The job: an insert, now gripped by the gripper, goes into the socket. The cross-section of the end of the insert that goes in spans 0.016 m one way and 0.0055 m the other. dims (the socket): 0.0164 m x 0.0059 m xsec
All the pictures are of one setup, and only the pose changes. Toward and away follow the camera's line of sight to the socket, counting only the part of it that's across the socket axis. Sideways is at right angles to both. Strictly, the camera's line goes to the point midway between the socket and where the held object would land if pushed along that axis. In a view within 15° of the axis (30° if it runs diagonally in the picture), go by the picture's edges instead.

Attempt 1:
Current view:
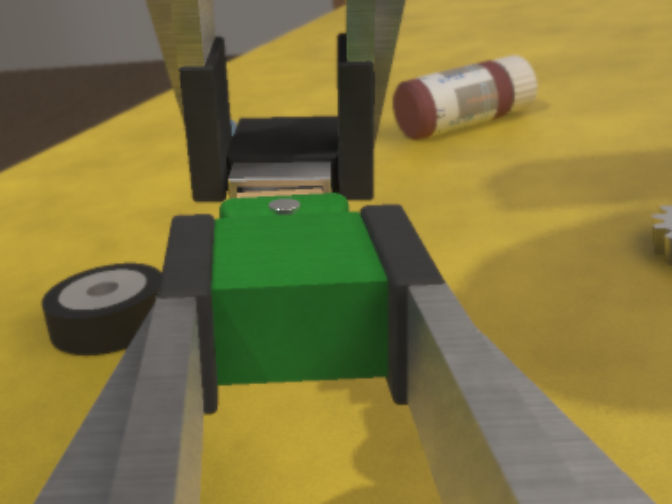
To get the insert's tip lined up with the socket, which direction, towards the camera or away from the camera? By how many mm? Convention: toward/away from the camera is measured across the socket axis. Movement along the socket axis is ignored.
towards, 0.1 mm

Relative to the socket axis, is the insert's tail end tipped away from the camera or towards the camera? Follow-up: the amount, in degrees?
towards, 4°
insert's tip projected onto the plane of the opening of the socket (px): (279, 201)
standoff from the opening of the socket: 1.2 mm

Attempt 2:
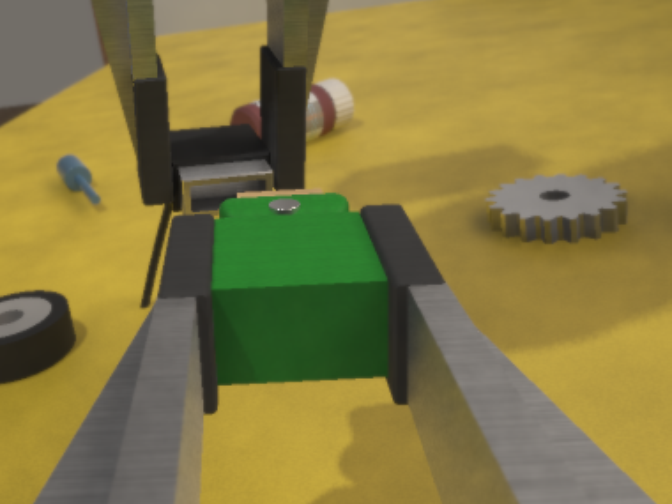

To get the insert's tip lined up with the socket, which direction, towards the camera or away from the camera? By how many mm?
away, 1.0 mm
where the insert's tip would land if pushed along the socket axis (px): (259, 173)
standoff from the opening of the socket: 19.9 mm

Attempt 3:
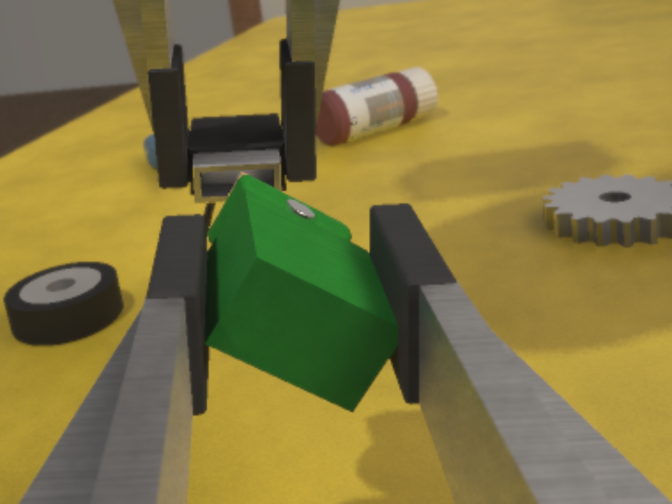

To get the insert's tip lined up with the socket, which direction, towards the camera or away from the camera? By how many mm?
away, 5.3 mm
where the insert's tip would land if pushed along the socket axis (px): (265, 157)
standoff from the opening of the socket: 27.3 mm

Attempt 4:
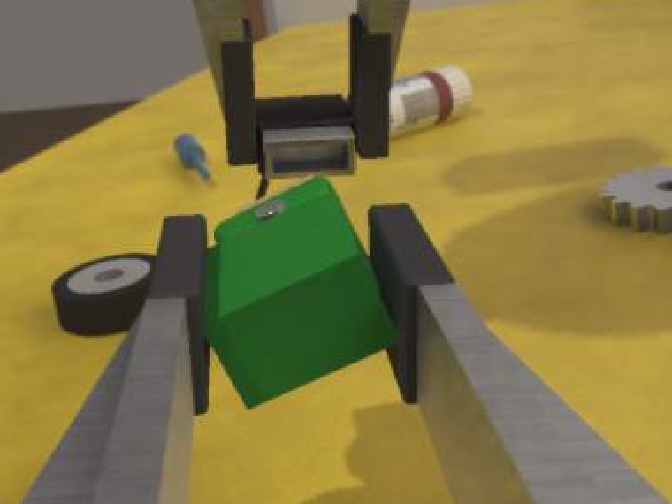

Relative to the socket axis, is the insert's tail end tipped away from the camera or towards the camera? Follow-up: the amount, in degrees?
0°
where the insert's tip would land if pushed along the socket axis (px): (273, 166)
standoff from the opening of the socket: 24.0 mm

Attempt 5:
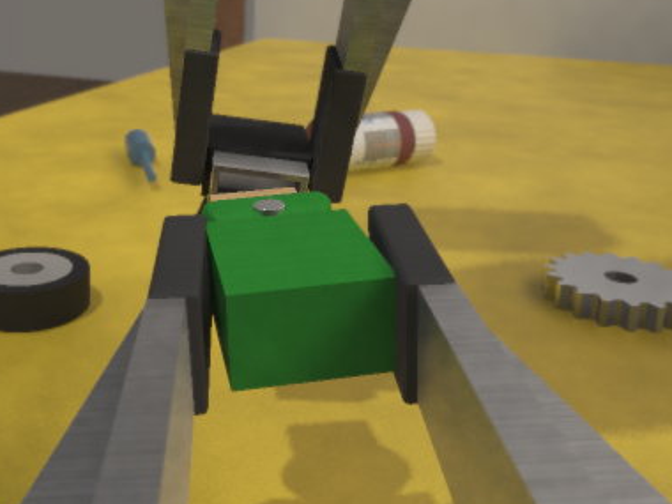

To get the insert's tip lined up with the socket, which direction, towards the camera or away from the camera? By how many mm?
away, 0.9 mm

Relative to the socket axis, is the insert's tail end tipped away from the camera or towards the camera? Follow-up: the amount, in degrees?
away, 1°
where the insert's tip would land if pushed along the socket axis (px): (251, 187)
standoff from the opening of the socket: 10.0 mm

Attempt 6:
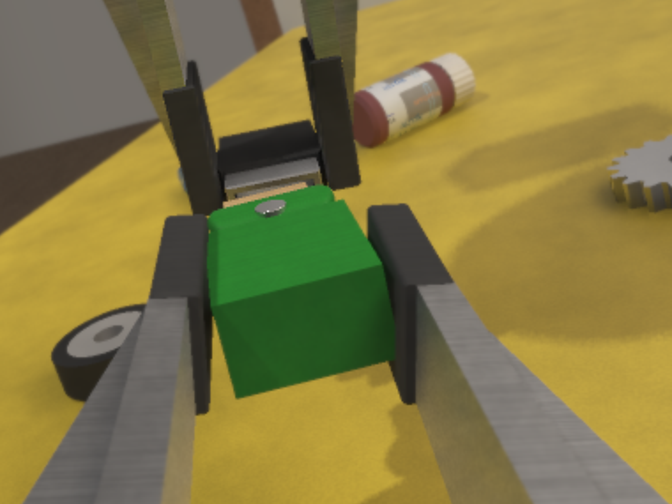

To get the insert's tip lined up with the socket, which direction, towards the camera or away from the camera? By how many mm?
away, 3.0 mm
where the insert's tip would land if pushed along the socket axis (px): (264, 187)
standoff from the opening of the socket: 10.9 mm

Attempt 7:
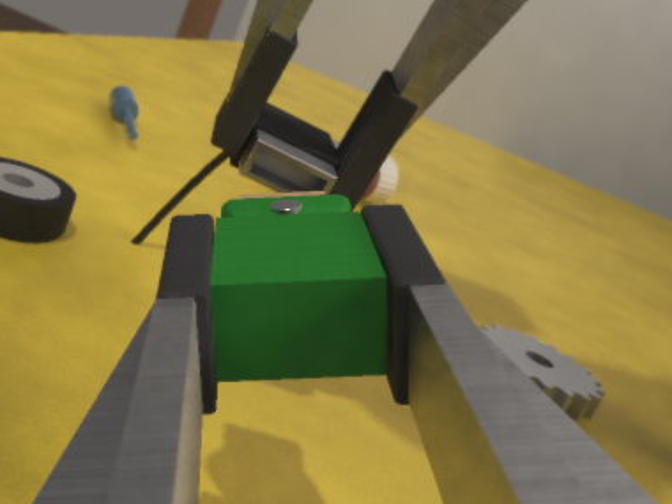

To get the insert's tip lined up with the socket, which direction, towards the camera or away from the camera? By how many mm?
away, 2.0 mm

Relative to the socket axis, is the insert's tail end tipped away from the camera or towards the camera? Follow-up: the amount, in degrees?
towards, 1°
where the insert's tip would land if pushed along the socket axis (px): (276, 170)
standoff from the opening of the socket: 23.0 mm

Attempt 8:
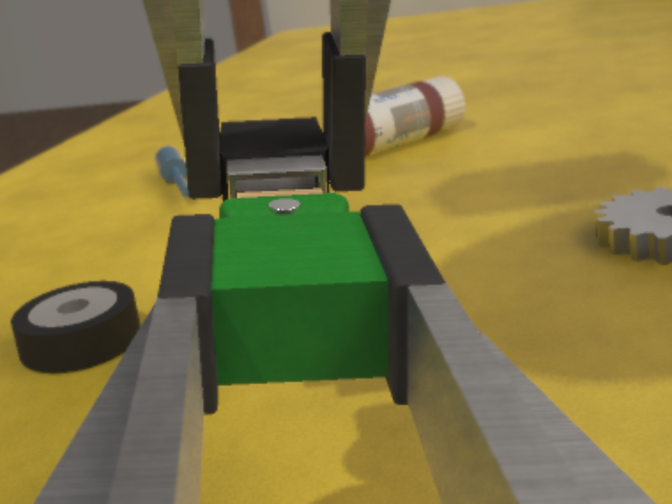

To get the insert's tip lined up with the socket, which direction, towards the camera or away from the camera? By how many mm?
0.0 mm

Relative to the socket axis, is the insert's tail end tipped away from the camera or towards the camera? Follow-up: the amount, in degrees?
0°
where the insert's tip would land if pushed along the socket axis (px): (277, 192)
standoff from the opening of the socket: 6.6 mm
